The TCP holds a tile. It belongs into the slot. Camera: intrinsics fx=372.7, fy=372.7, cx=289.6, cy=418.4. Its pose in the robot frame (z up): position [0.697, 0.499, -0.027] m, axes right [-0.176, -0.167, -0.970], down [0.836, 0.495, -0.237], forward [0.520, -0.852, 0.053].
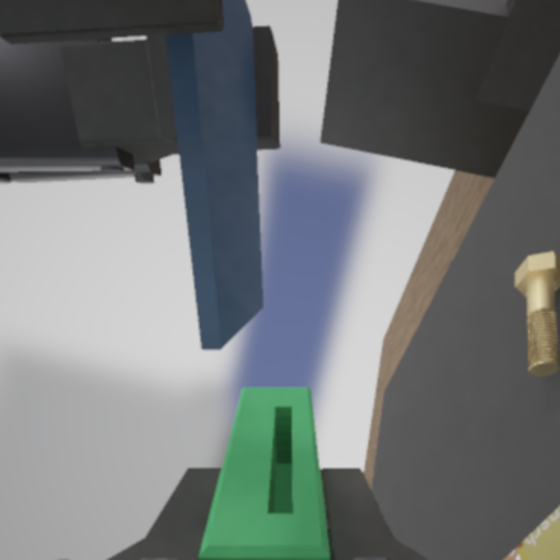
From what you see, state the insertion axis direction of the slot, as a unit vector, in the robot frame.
[0.98, 0.00, -0.18]
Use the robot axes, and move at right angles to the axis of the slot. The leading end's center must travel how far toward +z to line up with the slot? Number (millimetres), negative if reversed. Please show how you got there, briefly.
Move to the right ≈ 6.8 mm, along [-0.17, -0.24, -0.95]
Move further from the camera ≈ 0.5 mm, along [0.04, -0.97, 0.24]
z: 6.8 × -0.95 + 0.5 × 0.24 = -6.3 mm
=> -6.3
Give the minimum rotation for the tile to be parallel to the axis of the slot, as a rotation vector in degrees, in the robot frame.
[-1, -2, -5]
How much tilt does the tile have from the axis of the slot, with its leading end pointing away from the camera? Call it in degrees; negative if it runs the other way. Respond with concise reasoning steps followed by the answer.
If it were straight, the tile would be seen about 74° from end-on
It's seen about 80° from end-on
Its back end leans 80 - 74 = 6° further from the camera, so its leading end points nearer to the camera
=> -6
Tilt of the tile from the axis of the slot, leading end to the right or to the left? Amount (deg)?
0 deg
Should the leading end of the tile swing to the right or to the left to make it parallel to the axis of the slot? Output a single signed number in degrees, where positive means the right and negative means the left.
0
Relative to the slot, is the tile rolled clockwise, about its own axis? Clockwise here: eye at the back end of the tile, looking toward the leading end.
yes
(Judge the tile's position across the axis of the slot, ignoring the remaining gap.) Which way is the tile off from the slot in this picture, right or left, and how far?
Left, 6.8 mm
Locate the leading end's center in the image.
(240, 323)
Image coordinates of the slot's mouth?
(282, 448)
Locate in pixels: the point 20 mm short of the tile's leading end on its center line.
(231, 184)
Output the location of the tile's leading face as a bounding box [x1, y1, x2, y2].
[201, 307, 263, 350]
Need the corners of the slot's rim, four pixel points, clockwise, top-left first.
(275, 406), (292, 406), (293, 513), (267, 513)
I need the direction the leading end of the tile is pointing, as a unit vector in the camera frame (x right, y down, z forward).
[0.01, 0.91, 0.42]
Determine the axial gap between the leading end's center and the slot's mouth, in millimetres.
26.1 mm
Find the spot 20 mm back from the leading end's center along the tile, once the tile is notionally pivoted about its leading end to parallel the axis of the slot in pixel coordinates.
(230, 183)
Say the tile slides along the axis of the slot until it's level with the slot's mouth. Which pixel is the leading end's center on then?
(248, 451)
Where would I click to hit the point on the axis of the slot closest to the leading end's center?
(280, 322)
